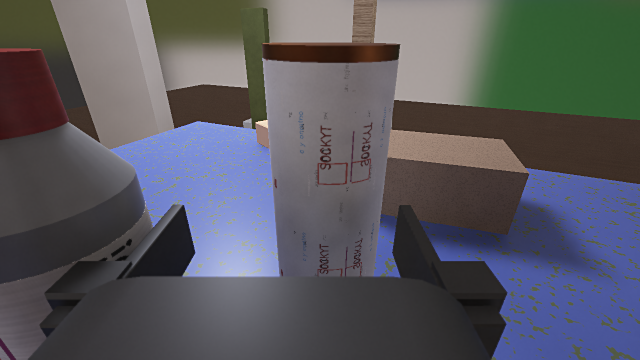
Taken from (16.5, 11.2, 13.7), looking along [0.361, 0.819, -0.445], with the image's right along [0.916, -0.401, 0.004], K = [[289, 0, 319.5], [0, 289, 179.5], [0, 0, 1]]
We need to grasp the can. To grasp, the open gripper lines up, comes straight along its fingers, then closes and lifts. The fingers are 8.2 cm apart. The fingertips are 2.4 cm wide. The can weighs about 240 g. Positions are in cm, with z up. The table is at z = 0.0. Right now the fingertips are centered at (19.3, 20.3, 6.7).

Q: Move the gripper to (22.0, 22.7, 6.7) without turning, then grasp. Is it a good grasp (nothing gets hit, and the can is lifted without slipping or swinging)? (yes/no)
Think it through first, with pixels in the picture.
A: Open fingertips: (246, 190) and (410, 191)
Their height above the table: 6.7 cm
Way in: clear.
The fingers overlap it by 2.9 cm from their tips.
Width at the pads: 5.2 cm
Once gripped, the pads press on it head-on.
Weight: about 240 g
Center of mass: (327, 193)
The pads can hold that.
Answer: yes

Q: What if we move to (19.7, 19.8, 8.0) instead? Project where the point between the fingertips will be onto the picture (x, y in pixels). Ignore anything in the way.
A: (305, 205)

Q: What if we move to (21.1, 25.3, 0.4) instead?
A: (297, 259)
